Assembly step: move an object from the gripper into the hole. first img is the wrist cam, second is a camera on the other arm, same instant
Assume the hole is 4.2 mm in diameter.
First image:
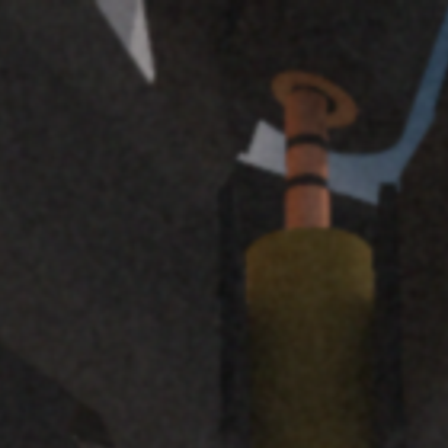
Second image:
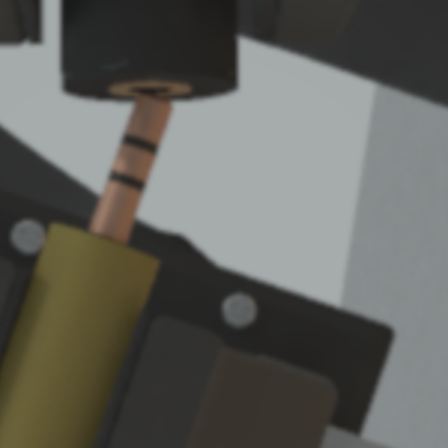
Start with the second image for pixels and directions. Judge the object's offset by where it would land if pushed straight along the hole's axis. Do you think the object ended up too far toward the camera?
No
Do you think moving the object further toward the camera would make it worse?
No
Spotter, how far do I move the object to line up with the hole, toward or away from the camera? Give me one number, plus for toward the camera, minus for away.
+1 mm
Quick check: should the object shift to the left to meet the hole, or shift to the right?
It should shift to the left.
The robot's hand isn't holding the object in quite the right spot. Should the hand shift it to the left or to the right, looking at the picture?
It should shift it to the left.
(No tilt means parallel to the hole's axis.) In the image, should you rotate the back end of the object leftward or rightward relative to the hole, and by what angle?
Rightward, 20°
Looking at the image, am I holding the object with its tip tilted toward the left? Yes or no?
No
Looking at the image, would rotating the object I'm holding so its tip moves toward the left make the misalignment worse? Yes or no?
No
